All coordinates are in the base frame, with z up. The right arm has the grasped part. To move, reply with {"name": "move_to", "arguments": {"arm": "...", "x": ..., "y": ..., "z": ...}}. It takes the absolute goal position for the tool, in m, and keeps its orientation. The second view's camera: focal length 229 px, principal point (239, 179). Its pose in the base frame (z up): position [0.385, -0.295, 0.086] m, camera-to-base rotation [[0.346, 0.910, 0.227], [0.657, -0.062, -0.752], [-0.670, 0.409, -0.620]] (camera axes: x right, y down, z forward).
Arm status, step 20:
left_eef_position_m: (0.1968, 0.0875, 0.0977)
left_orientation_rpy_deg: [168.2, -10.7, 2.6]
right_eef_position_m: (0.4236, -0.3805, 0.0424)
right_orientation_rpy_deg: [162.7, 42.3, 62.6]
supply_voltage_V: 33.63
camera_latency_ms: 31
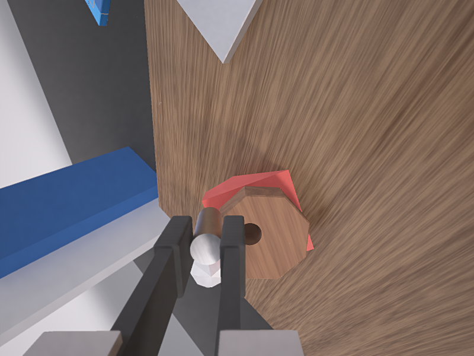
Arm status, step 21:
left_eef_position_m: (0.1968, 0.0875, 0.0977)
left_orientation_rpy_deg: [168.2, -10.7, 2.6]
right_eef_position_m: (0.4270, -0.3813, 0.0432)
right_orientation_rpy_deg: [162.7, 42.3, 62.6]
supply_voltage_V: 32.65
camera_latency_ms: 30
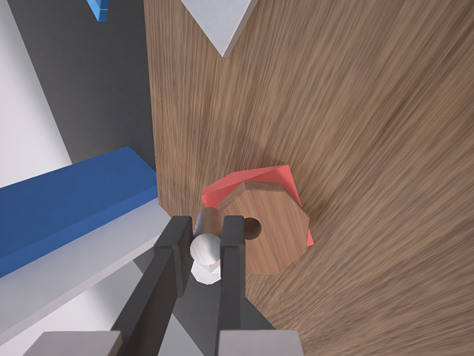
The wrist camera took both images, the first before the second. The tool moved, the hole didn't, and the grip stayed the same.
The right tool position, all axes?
(0.4270, -0.3813, 0.0432)

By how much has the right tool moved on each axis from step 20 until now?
(0.0034, -0.0008, 0.0008)

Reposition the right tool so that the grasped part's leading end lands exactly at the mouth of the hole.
{"name": "move_to", "arguments": {"arm": "right", "x": 0.4442, "y": -0.3738, "z": 0.0255}}

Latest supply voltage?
32.65 V

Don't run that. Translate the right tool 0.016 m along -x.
{"name": "move_to", "arguments": {"arm": "right", "x": 0.4110, "y": -0.3813, "z": 0.0432}}
